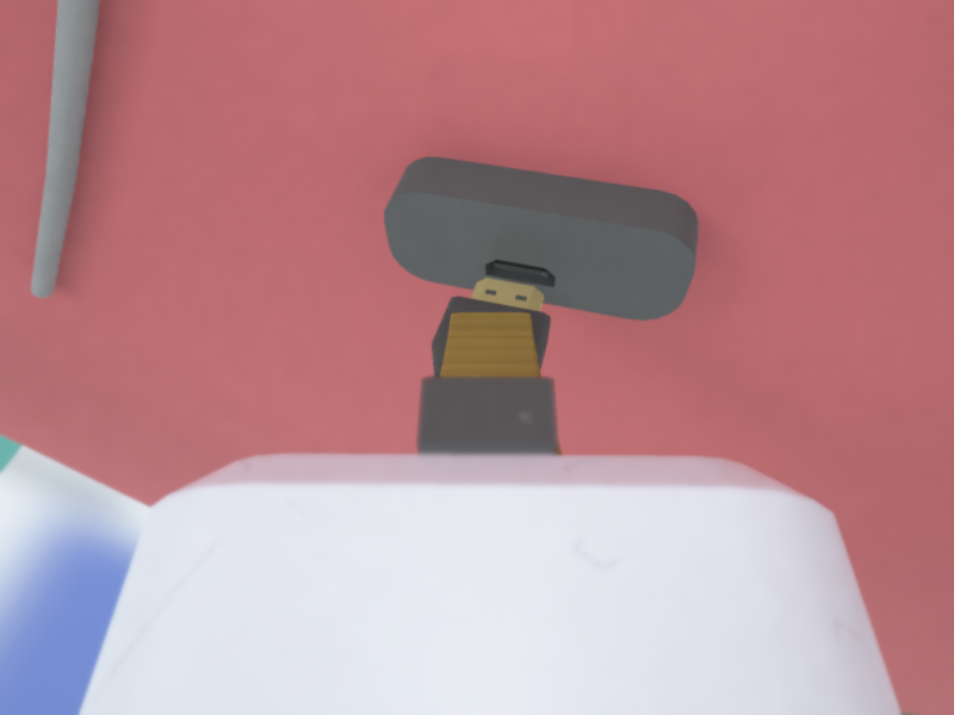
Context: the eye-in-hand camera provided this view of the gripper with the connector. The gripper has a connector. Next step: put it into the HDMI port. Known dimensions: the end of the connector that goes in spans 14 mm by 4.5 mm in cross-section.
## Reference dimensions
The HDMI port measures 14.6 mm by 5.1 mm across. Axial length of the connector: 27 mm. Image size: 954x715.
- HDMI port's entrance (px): (520,272)
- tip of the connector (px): (510,289)
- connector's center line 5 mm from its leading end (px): (504,305)
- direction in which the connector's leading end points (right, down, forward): [0.26, -0.73, 0.63]
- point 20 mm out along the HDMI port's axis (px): (496,349)
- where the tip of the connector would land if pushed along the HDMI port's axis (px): (513,279)
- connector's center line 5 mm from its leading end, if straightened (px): (504,307)
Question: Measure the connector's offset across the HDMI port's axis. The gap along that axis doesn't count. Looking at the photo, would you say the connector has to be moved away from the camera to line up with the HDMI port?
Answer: No
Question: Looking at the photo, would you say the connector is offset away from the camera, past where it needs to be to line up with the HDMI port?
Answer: Yes
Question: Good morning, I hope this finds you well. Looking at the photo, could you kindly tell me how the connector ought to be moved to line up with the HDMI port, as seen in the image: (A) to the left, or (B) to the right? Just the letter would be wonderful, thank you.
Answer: B
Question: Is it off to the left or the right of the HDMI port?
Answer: left
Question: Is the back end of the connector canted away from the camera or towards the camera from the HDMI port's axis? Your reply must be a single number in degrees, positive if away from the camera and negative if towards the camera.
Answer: -6
